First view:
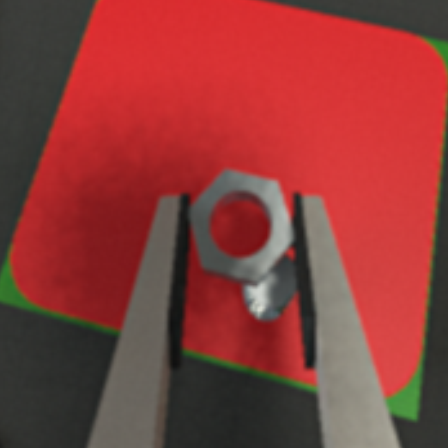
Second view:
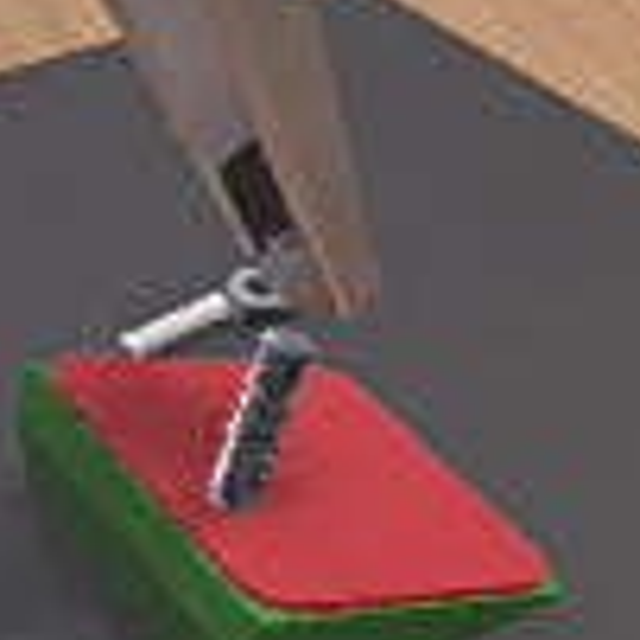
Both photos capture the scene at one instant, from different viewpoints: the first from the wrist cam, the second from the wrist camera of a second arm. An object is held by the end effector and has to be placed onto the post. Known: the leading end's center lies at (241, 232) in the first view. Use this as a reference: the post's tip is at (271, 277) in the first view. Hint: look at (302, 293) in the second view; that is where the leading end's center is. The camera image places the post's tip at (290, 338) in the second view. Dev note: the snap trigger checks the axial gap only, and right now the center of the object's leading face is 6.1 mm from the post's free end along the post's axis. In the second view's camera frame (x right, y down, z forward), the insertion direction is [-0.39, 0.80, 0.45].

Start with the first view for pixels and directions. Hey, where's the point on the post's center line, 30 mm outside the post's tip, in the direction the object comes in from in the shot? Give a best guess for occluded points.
(277, 255)
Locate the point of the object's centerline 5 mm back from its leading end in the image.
(240, 227)
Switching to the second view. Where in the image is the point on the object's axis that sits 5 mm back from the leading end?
(310, 269)
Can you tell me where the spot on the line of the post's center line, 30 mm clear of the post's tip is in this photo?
(341, 188)
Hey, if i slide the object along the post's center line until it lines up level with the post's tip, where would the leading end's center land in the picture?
(292, 322)
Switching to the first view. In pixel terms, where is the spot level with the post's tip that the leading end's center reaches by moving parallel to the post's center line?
(241, 237)
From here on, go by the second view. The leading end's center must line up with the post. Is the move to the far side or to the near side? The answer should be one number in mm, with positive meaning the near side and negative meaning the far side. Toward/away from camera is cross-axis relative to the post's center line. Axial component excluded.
+8.5
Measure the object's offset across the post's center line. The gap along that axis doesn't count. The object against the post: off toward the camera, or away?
away
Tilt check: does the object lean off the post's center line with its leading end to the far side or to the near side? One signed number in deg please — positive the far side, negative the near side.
-0.9
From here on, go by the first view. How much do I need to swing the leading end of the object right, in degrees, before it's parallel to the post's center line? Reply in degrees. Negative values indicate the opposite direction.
0.0
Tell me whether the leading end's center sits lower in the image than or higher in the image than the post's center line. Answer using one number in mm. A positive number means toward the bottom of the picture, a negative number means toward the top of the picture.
-6.6
